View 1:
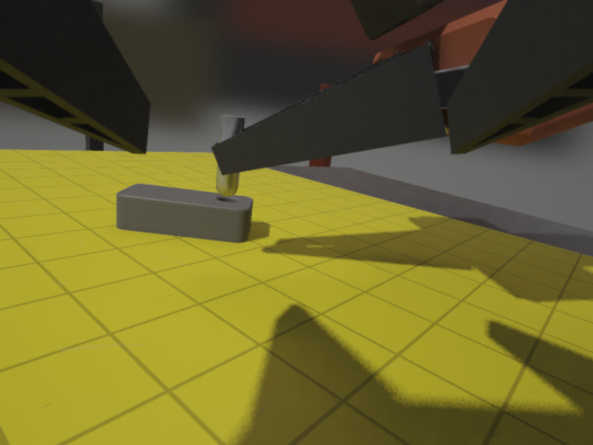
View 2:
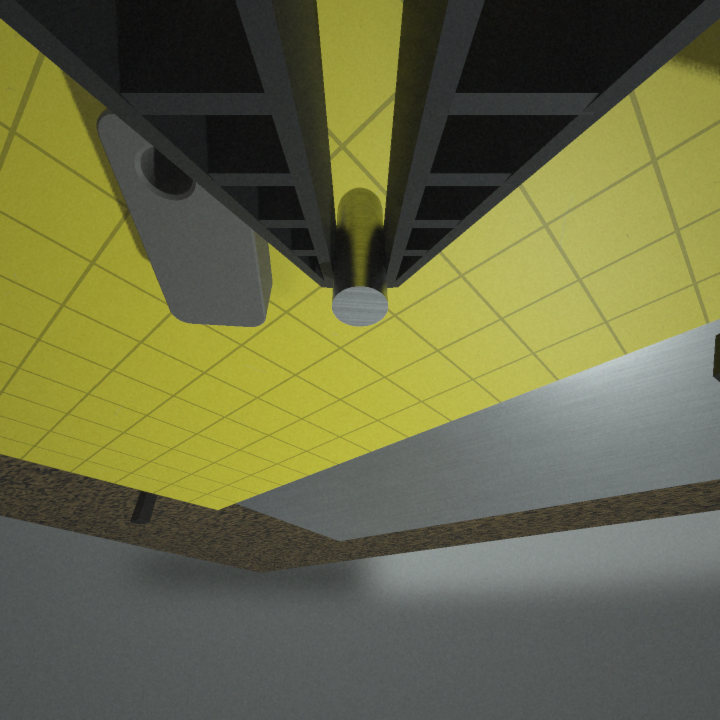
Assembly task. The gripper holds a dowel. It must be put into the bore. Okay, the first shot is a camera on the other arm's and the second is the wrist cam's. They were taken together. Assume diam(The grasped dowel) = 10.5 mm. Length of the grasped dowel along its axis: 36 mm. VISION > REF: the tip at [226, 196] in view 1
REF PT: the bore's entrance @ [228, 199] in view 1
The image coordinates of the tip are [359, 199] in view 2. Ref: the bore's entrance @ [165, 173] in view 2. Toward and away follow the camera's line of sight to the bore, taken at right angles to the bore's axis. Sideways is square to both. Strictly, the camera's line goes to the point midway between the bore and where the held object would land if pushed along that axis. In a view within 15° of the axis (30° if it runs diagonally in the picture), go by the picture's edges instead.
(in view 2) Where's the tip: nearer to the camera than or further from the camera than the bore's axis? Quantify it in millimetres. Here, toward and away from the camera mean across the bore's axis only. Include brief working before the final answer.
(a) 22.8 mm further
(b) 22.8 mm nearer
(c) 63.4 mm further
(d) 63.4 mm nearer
View 2: tip at [359, 199], bore at [165, 173]
View 1: tip at [226, 196], bore at [228, 199]
Let g be the gap along the axis, d the offset away from view 2's camera, and s the offset to the right in view 2
s ≈ 45.7 mm
In view 2 it looks -20.8 mm out along the axis: 0.59 g + 0.77 d - 0.25 s = -20.8
In view 1 it looks 1.3 mm out along the axis: 0.97 g + 0.11 d - 0.21 s = 1.3
Solving: g = 13.8 mm, d = -22.8 mm
Final answer: b
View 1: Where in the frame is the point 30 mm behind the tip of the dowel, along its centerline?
[231, 130]
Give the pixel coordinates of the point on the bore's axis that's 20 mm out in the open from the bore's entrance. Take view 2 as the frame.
[140, 218]
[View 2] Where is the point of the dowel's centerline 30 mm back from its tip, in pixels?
[359, 284]
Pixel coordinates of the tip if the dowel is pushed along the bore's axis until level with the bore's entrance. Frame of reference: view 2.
[359, 171]
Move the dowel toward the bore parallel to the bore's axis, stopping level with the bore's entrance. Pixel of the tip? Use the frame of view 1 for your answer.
[224, 223]
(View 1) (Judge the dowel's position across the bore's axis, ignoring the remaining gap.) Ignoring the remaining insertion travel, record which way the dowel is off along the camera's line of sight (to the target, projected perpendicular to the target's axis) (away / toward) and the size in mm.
Toward, 51.0 mm
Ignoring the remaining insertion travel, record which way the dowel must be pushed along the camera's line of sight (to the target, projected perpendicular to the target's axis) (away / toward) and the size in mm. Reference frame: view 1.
Away, 51.0 mm
